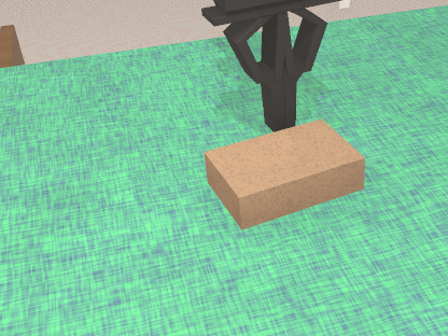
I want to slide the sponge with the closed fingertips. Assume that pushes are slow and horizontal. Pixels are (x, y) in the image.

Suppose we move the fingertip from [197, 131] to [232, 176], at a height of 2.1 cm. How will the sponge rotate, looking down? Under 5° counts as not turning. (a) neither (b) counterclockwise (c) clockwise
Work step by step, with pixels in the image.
In the image, it goes mostly down.
The center of mass is at [284, 170]. Projected to the push's height, it's at [284, 163].
The push's line passes left of the center of mass.
Pushing down, left of the center of mass, turns it counterclockwise.
Answer: b
